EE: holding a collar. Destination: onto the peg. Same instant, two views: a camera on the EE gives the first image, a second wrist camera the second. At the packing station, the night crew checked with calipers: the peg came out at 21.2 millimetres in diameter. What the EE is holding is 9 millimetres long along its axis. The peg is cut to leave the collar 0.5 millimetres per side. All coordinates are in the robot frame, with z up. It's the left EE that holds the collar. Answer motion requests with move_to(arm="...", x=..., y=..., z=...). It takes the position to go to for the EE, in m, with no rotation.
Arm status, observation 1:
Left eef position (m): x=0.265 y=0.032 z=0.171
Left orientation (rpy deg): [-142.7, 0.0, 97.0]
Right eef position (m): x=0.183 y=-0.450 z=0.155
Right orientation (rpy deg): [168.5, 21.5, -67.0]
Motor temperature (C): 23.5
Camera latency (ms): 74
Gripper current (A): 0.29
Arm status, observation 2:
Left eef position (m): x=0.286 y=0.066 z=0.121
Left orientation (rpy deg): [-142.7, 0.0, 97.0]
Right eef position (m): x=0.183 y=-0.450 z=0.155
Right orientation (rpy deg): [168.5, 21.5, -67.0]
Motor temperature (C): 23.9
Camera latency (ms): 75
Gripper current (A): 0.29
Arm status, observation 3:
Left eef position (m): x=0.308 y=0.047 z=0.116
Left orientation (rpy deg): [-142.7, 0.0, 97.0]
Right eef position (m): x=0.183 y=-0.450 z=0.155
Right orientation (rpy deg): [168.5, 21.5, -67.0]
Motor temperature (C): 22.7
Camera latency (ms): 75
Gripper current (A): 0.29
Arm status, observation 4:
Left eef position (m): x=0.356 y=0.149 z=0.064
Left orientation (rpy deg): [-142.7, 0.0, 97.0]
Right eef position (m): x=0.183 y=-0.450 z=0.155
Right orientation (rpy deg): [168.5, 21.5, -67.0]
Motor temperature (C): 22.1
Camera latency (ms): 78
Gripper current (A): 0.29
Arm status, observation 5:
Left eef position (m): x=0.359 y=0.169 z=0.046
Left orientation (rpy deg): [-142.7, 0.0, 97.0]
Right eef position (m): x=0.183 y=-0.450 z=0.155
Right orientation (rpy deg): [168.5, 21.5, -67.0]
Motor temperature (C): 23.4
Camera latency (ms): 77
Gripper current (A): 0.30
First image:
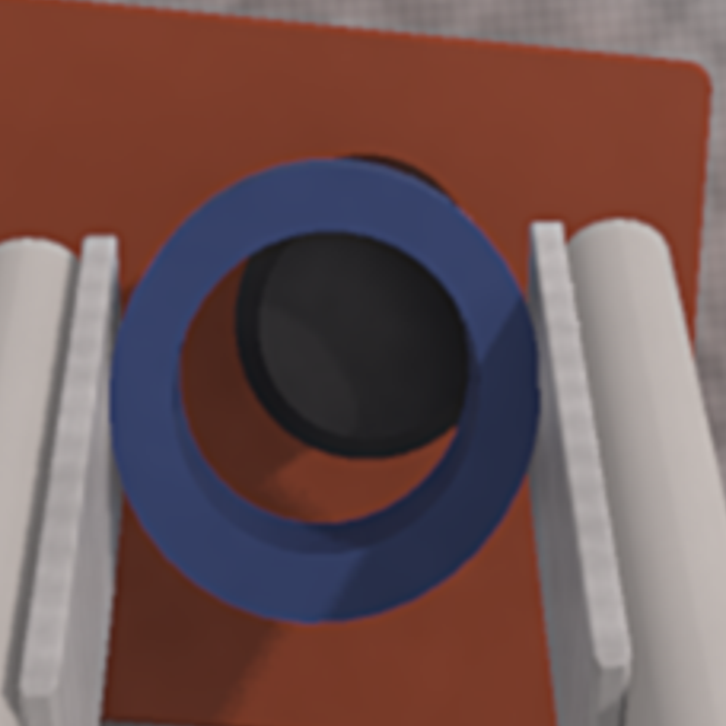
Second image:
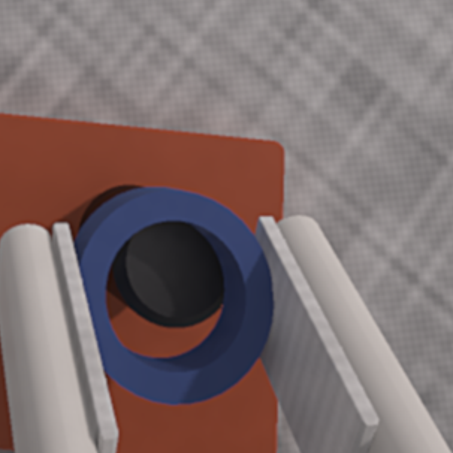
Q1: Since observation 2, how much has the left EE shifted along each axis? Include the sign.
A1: x=0.073 y=0.103 z=-0.075
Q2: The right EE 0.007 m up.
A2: move_to(arm="right", x=0.183, y=-0.450, z=0.162)
